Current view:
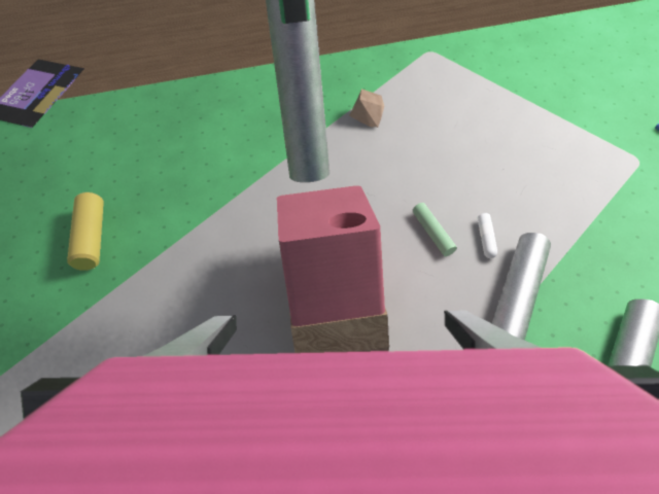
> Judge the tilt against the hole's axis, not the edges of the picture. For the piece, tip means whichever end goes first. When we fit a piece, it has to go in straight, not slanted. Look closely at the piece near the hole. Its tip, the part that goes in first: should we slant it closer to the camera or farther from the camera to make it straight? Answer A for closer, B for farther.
A

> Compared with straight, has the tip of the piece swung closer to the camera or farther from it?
farther

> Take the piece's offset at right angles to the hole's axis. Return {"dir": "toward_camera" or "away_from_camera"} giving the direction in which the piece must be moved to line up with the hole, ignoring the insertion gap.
{"dir": "away_from_camera"}

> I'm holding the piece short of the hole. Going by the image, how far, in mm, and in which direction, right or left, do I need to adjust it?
18.4 mm, right
